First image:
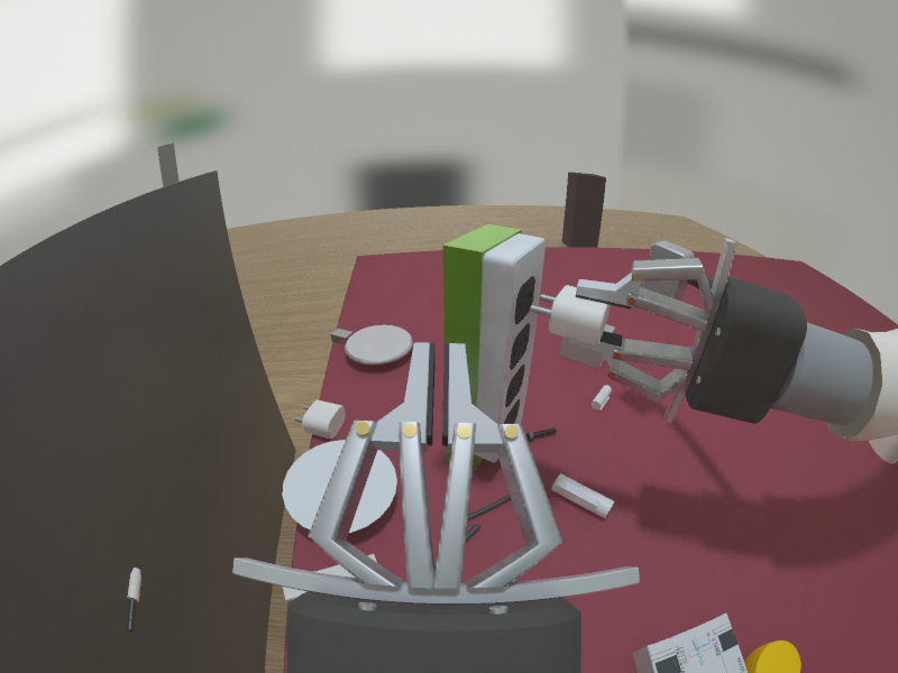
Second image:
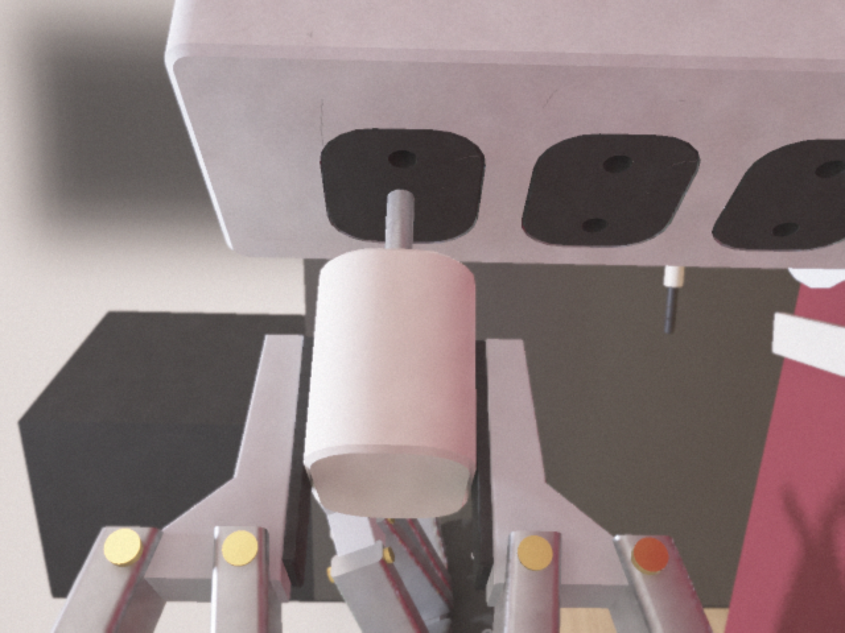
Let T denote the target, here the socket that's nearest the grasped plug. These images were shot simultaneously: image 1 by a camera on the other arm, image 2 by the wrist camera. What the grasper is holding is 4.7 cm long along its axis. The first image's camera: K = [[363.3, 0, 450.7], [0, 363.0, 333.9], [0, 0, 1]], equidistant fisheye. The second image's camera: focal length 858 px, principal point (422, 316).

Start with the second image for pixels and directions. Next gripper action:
It's lined up and straight, so push it straight in.
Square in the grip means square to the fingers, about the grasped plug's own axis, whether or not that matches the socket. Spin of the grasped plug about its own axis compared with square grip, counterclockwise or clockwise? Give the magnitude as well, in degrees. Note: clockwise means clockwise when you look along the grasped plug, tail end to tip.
0.0 deg
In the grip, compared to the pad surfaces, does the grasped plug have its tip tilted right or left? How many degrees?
right, 0.7 deg
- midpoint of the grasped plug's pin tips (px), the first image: (535, 302)
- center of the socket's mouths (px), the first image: (525, 300)
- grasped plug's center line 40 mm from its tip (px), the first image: (595, 317)
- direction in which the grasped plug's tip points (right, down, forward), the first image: [-0.85, -0.26, 0.45]
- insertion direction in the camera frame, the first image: [-0.85, -0.27, 0.45]
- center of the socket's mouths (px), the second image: (402, 192)
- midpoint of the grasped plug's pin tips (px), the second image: (400, 226)
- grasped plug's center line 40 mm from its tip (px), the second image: (392, 447)
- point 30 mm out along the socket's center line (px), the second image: (398, 345)
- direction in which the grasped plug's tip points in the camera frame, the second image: [0.02, -0.89, 0.45]
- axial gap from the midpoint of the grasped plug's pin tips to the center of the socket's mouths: 7.2 mm
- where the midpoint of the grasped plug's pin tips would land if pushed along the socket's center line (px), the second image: (401, 192)
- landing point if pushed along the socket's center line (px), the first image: (525, 299)
